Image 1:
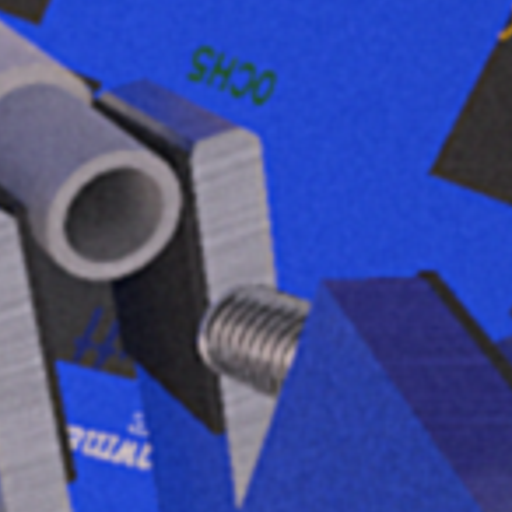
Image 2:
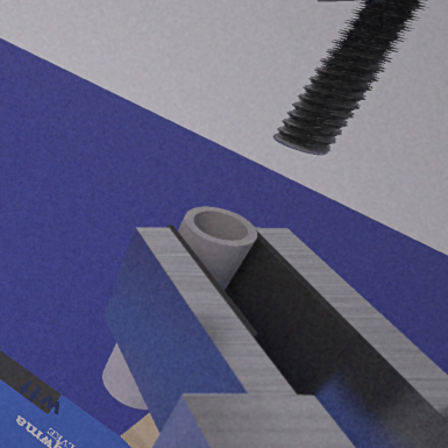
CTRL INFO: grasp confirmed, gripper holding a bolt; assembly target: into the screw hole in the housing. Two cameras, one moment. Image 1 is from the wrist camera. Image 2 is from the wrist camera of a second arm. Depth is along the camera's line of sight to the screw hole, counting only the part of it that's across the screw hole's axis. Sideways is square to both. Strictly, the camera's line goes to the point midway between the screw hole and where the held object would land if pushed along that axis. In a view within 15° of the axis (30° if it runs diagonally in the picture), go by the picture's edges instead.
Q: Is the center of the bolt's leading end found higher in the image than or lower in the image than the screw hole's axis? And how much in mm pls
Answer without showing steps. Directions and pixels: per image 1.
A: 0.1 mm lower

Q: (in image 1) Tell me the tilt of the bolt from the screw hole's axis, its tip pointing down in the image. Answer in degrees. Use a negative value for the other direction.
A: 11

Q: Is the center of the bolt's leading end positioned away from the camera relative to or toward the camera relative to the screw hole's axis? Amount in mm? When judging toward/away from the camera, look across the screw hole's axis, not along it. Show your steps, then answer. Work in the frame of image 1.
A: Image 1: tip at (240, 328), screw hole at (113, 215)
Image 2: tip at (298, 145), screw hole at (220, 225)
Let g be the gap along the axis, d the offset away from image 1's camera, and s the offset downward in image 1
s ≈ 0.1 mm
In image 1 it looks 13.6 mm out along the axis: 0.54 g + 0.84 d = 13.6
In image 2 it looks 14.9 mm out along the axis: 0.87 g - 0.15 d - 0.47 s = 14.9
Solving: g = 18.0 mm, d = 4.6 mm
So: 4.6 mm away
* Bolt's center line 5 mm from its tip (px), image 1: (279, 345)
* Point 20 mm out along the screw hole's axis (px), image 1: (218, 306)
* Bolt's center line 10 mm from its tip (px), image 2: (342, 79)
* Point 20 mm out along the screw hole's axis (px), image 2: (276, 122)
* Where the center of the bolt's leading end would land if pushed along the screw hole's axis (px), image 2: (243, 238)
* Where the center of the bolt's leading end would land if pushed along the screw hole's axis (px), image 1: (144, 245)

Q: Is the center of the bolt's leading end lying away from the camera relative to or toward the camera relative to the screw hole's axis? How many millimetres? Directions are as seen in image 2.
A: 1.5 mm toward

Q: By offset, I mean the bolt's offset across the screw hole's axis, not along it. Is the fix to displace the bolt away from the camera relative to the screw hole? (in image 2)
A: Yes
